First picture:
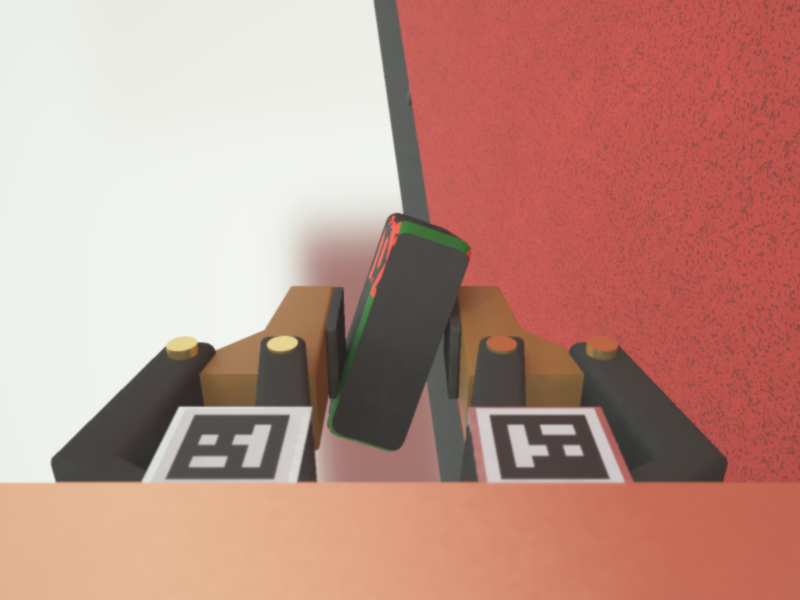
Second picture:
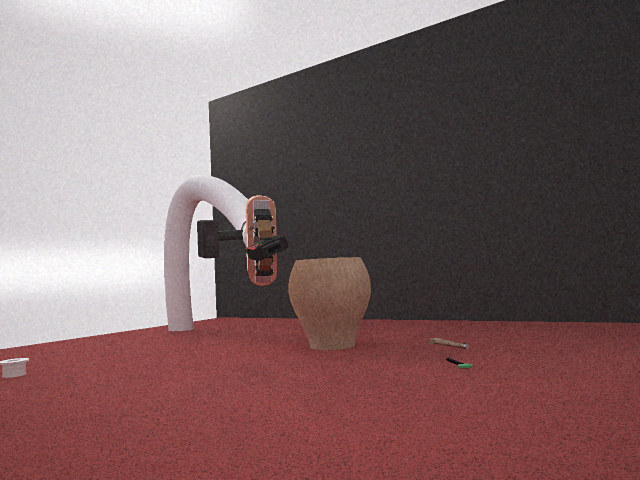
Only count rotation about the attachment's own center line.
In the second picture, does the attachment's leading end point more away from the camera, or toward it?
toward

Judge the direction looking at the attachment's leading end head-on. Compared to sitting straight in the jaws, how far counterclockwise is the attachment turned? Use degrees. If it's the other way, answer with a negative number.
19.0
